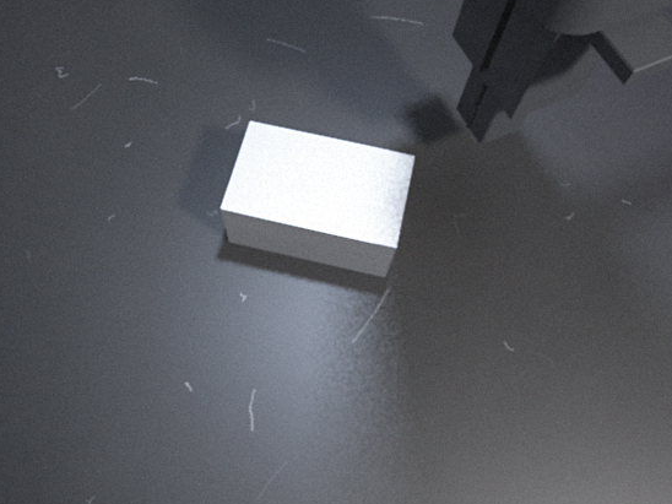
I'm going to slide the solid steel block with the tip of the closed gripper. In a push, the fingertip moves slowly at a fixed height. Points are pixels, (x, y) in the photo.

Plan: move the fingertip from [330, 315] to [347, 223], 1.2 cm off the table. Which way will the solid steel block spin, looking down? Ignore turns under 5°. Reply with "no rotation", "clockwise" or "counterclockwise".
counterclockwise
